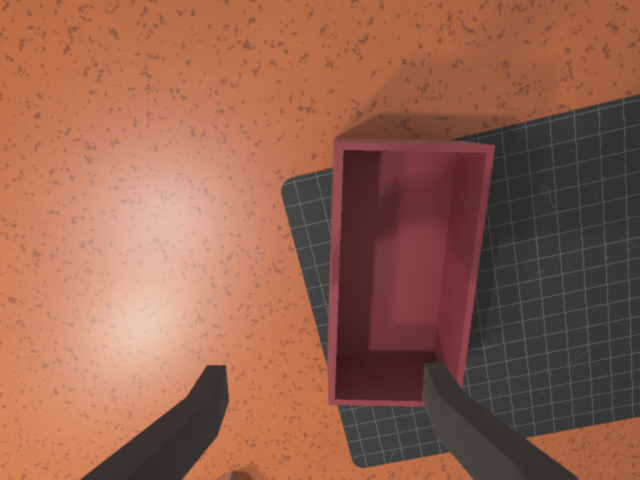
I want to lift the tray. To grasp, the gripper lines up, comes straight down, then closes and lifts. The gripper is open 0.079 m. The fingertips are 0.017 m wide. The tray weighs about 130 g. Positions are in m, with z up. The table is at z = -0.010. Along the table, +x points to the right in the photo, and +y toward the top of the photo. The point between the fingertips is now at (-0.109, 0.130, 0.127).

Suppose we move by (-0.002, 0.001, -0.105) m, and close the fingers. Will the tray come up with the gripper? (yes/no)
yes
